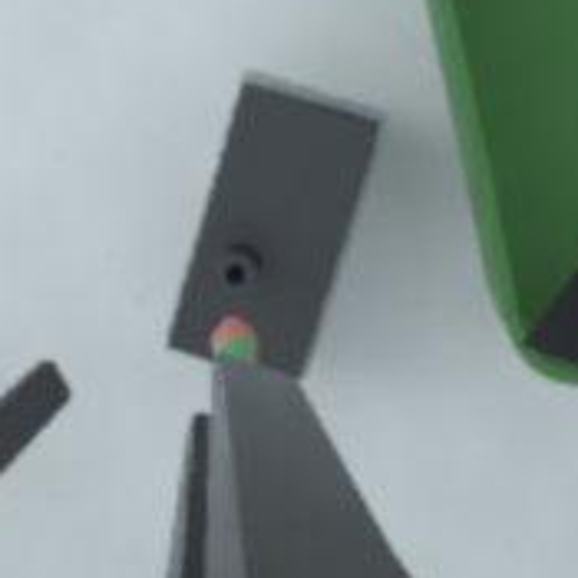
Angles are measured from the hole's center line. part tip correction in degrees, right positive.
8
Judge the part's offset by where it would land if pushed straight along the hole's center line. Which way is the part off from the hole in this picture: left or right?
right
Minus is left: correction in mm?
-3.1 mm
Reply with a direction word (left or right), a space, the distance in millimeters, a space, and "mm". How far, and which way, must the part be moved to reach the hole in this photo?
left 3.1 mm
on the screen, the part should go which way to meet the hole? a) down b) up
b
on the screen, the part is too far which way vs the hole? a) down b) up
a
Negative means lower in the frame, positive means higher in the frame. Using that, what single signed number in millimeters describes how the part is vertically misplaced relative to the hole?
-2.2 mm
